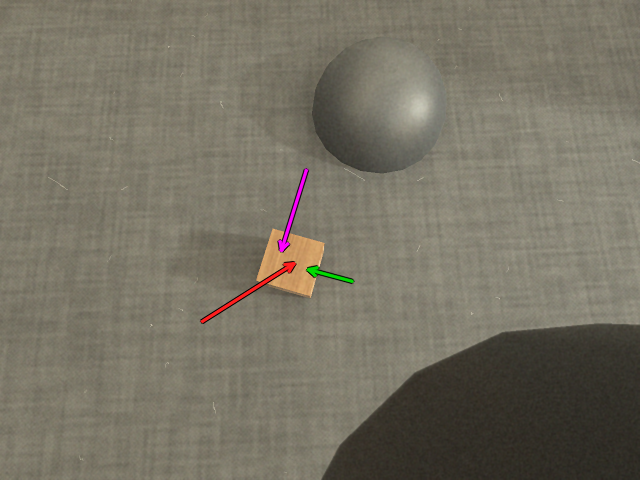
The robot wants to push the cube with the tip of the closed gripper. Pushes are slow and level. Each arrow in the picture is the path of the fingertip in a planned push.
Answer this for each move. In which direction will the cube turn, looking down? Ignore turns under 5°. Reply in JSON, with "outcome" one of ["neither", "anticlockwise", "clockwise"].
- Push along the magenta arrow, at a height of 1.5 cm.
{"outcome": "anticlockwise"}
